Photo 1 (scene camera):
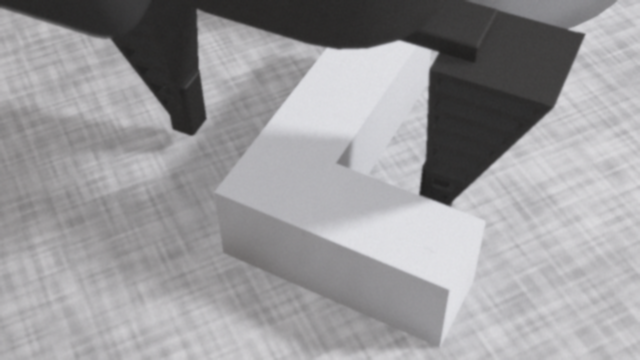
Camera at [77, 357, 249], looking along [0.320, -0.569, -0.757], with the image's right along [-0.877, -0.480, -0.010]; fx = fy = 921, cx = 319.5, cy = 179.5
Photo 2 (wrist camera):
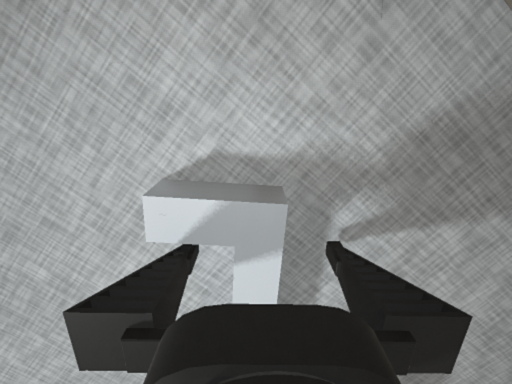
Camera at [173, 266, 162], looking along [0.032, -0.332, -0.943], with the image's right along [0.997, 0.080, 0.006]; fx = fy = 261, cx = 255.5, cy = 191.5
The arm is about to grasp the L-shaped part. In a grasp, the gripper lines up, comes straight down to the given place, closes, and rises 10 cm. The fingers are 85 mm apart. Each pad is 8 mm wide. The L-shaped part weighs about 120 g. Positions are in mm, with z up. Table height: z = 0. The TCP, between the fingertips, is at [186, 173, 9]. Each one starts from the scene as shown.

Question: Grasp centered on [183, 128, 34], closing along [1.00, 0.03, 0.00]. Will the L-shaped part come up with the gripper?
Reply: No

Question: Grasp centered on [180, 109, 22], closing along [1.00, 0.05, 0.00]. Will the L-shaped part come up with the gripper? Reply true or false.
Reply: true

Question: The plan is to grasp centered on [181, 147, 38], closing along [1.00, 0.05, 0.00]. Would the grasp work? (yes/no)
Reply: no

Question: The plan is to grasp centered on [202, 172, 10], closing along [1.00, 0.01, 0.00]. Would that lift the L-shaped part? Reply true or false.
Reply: true

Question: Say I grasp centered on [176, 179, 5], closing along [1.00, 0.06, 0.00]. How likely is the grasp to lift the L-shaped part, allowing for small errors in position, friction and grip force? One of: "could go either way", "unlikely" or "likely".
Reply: could go either way

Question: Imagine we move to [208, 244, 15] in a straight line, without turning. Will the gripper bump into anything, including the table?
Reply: Yes.

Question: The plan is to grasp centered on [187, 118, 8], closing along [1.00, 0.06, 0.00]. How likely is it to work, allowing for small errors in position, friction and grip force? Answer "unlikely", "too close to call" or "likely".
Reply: likely

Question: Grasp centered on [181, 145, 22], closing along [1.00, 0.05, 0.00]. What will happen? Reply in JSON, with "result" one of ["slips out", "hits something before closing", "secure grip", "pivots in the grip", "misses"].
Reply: {"result": "secure grip"}

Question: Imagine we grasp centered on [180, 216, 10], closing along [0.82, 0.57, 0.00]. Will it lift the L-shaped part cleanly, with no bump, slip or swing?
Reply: No.

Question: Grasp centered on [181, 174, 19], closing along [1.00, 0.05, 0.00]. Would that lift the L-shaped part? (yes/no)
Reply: yes

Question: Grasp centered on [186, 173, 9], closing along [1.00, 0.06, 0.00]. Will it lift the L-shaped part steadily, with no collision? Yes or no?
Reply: Yes
